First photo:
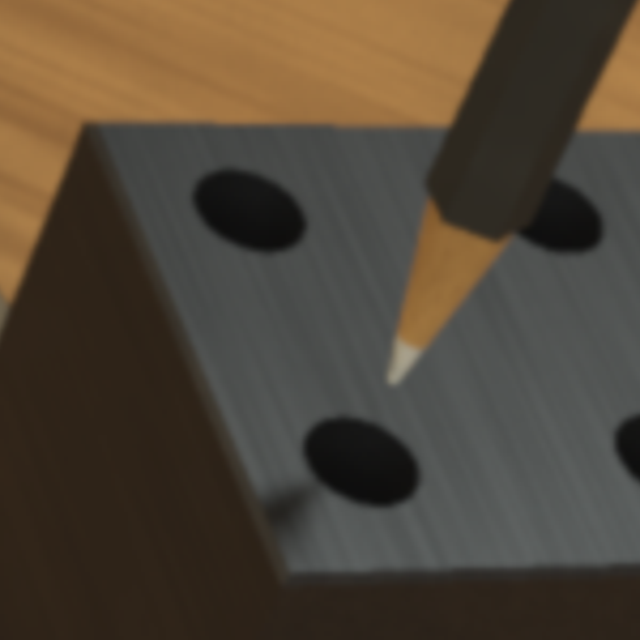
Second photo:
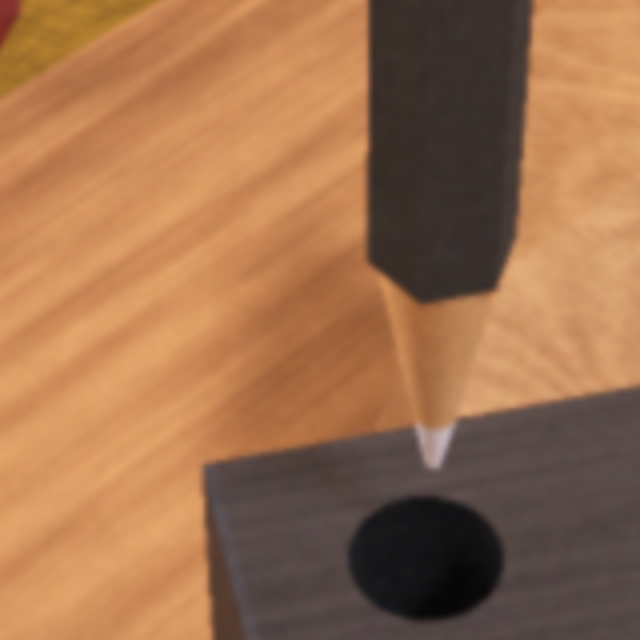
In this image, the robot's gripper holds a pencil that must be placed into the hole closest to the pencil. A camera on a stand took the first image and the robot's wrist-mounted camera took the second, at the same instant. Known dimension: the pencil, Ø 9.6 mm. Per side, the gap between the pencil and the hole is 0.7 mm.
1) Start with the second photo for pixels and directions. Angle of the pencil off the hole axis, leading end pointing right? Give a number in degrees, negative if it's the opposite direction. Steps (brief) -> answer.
Leading end at (433, 463)
30 mm back along its center line: (446, 146)
If it were straight, that would be at (446, 145)
The difference has a component of 0.0 px right
At about 17.03 px/mm, that's 0.0 / 17.03 = 0.0 mm
Its tail end leans asin(0.0 / 30) = 0° that way
=> 0
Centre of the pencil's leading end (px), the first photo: (392, 380)
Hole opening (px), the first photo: (361, 461)
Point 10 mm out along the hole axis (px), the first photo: (399, 382)
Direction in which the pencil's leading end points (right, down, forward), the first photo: [-0.34, 0.67, 0.66]
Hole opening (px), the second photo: (426, 557)
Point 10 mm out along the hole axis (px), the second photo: (429, 468)
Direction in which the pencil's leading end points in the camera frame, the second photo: [0.01, 0.55, 0.83]
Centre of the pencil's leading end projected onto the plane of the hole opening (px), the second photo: (429, 551)
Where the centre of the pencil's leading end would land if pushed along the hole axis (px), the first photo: (355, 458)
